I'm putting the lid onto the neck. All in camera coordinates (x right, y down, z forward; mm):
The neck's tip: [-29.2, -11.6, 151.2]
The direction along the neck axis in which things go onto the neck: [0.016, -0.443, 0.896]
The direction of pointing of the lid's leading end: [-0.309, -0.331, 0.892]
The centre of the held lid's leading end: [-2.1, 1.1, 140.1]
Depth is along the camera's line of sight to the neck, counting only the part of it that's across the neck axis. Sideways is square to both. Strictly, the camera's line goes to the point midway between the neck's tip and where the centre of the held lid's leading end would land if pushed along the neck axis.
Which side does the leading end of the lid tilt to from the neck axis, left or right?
Left

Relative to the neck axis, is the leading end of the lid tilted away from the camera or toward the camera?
Away

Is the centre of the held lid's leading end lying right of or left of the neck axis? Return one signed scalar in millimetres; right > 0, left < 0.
+28.0
